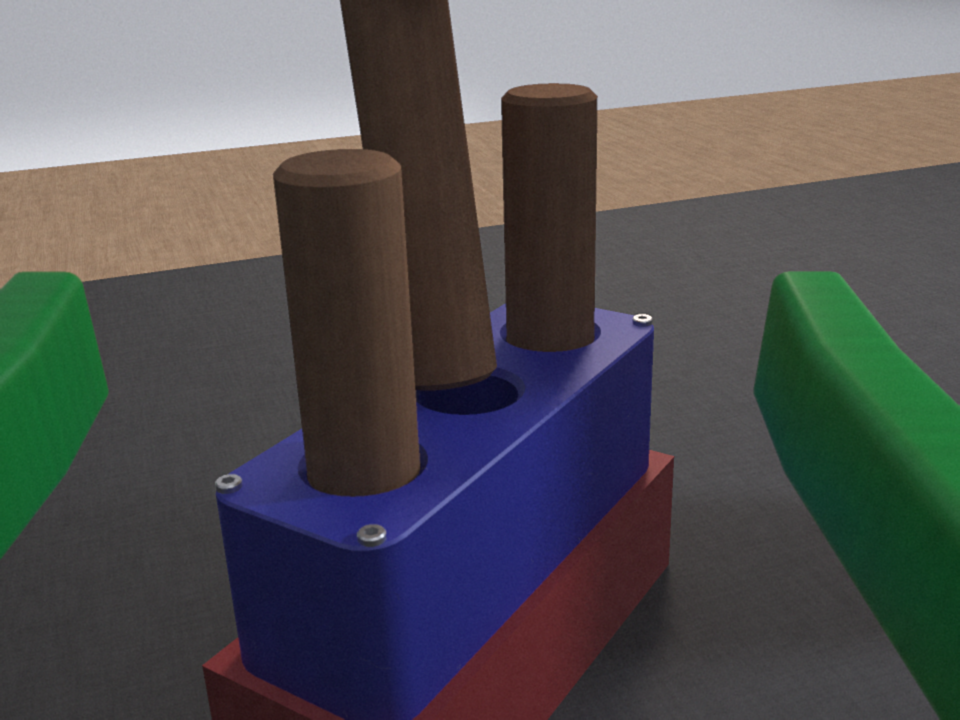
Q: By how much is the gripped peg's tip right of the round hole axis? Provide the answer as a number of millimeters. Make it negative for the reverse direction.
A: -5

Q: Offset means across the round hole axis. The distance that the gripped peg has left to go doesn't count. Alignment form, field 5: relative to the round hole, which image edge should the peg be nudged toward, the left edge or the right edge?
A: Right edge

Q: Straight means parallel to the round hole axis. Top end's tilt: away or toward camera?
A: away

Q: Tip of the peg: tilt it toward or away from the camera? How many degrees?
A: Away, 12°

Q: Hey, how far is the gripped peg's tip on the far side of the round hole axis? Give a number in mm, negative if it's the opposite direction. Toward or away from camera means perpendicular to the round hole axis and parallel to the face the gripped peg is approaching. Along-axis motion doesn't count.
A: -1
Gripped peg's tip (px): (448, 378)
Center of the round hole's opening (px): (468, 388)
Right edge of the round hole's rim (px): (518, 386)
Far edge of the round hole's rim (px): (467, 367)
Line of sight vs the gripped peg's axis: 77°
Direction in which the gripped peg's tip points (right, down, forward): [0.13, 0.97, 0.21]
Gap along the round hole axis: 4 mm
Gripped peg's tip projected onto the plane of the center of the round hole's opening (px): (449, 391)
